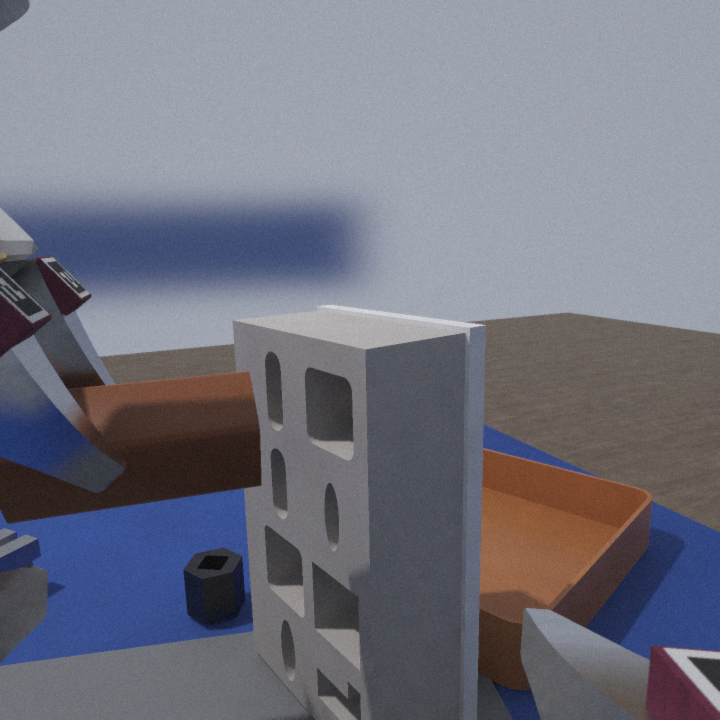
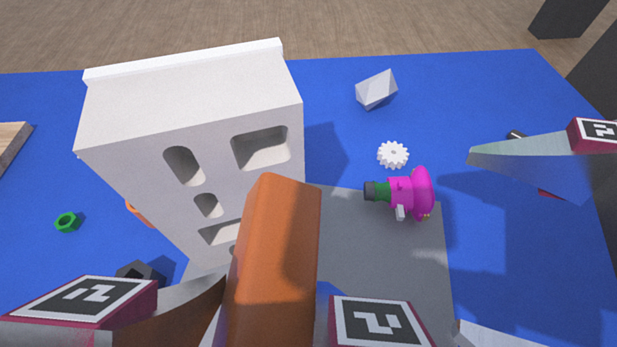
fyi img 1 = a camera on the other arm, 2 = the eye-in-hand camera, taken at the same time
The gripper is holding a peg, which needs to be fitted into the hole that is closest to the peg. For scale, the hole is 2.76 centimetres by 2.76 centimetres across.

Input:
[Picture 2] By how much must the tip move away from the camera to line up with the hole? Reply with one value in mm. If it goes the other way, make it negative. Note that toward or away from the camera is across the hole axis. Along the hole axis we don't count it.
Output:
+2
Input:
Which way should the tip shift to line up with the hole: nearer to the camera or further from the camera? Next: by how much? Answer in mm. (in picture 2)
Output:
further, 2 mm
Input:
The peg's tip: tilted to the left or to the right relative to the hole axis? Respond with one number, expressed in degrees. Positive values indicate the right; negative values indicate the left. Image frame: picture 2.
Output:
+21.8
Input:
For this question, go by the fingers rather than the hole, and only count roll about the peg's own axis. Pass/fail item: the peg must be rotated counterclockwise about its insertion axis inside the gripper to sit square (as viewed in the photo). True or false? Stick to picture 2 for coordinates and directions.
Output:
True
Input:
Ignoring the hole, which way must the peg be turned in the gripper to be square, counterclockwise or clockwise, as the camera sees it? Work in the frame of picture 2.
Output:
It must be turned counterclockwise in the gripper.
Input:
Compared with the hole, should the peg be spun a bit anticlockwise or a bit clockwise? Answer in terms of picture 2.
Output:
anticlockwise
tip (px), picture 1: (255, 427)
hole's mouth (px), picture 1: (328, 412)
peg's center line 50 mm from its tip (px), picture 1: (72, 450)
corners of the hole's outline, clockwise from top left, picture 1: (304, 365), (351, 379), (353, 463), (307, 441)
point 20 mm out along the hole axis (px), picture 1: (275, 425)
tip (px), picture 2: (283, 194)
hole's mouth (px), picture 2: (262, 149)
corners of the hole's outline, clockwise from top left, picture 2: (227, 136), (288, 123), (291, 160), (240, 172)
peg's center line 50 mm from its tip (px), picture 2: (263, 328)
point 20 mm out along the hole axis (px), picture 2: (272, 182)
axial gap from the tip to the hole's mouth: 28 mm
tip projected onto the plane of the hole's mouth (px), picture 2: (268, 145)
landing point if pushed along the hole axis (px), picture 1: (333, 409)
